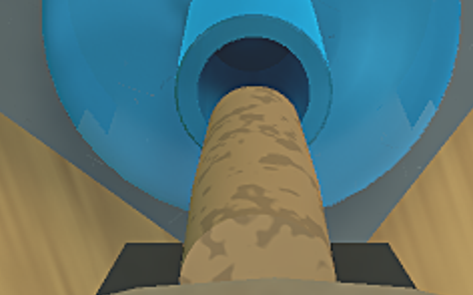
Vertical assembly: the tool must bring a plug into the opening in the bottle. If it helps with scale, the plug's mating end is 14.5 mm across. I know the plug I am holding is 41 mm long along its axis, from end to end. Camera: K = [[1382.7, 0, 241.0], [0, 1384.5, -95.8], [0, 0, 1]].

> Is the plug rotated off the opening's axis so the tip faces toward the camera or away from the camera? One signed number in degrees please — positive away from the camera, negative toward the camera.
-5

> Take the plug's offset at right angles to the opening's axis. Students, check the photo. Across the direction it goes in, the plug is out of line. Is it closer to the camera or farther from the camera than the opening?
Farther

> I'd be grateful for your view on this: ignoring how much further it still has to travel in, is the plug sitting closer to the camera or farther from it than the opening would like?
farther
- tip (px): (254, 129)
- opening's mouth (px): (253, 92)
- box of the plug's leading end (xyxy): [208, 86, 300, 172]
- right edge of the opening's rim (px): (309, 90)
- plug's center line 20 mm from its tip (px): (255, 196)
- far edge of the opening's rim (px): (255, 147)
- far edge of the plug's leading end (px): (255, 172)
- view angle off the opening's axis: 15°
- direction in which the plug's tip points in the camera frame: [0.00, -0.22, 0.98]
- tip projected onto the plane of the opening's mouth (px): (253, 114)
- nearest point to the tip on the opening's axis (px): (254, 106)
